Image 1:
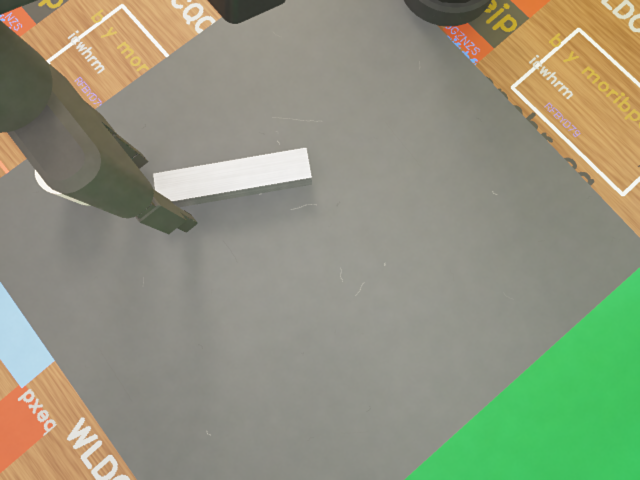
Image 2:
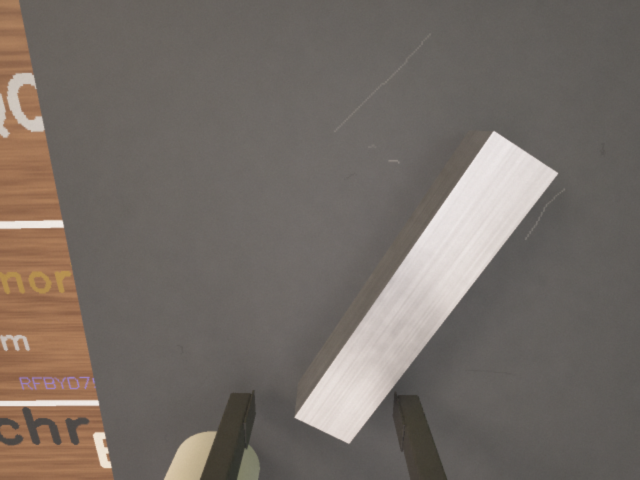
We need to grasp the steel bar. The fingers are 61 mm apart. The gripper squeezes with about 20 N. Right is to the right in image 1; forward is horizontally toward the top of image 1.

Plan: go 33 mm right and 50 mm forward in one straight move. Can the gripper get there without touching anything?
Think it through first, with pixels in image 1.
Path of the gripper's tip: [163, 192] to [204, 137]
Height above the table: 7 mm to 7 mm
After 15 mm, a finger hits the steel bar at [196, 196].
Answer: No
